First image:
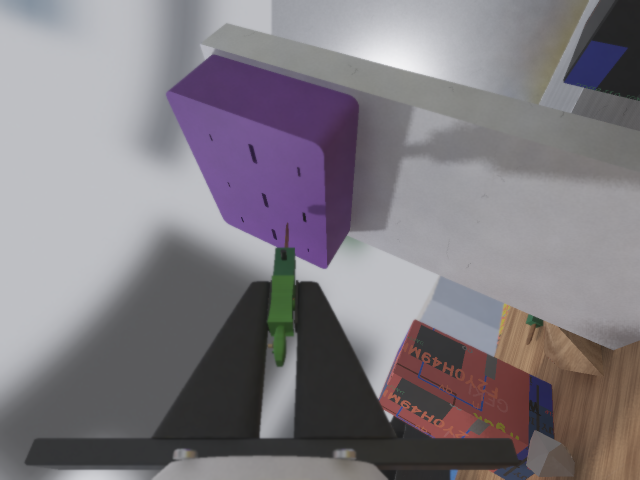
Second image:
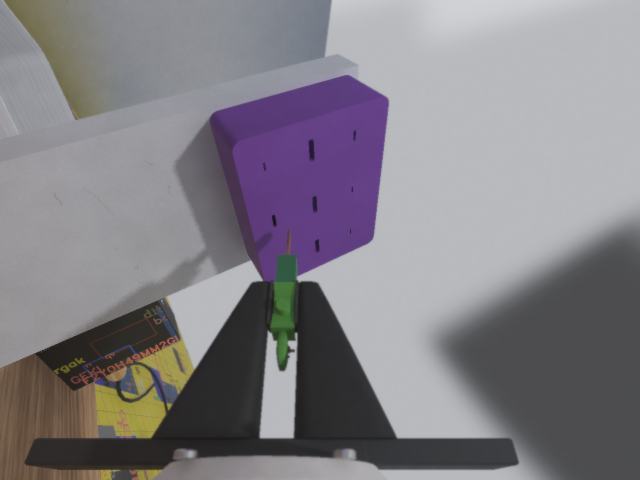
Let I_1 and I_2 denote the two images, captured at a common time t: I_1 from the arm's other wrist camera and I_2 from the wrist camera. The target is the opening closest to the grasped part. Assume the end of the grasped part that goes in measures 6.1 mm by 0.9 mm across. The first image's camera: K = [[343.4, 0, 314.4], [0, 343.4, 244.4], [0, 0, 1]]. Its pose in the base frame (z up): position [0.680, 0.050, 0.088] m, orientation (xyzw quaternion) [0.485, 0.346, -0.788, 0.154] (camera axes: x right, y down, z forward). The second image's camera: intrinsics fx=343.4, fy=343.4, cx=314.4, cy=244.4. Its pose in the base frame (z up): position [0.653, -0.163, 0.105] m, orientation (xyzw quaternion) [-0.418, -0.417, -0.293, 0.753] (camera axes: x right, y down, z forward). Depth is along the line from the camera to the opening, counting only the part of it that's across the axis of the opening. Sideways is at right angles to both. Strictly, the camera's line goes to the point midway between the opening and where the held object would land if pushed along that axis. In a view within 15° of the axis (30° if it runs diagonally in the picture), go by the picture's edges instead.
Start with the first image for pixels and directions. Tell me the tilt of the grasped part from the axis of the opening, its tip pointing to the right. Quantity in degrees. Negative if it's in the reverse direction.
-24
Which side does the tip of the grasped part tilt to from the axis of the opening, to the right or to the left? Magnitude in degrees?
24° left
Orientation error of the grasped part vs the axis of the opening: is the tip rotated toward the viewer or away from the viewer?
Away
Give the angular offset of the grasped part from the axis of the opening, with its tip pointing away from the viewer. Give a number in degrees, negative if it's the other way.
+19
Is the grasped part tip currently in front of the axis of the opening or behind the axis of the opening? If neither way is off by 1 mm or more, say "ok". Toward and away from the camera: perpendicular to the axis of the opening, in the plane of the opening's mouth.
ok
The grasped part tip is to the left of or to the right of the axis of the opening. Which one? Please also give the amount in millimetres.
4 mm left
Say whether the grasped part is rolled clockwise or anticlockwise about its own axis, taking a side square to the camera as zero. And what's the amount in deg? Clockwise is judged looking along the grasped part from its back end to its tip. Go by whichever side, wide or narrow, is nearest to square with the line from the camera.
Can't tell exactly from this view: probably between 19° clockwise and 12° anticlockwise. A closer look or another angle would help.
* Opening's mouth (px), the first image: [304, 217]
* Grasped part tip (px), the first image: [287, 225]
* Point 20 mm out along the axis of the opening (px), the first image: [278, 254]
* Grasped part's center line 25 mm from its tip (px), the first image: [284, 278]
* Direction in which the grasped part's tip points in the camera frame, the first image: [0.00, -0.80, 0.61]
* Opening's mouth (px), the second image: [274, 220]
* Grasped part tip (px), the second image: [289, 231]
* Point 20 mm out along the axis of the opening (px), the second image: [296, 251]
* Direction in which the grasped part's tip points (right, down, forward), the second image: [0.00, -0.80, 0.61]
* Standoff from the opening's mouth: 8 mm
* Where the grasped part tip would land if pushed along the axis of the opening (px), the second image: [281, 221]
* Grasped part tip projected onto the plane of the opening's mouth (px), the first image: [297, 211]
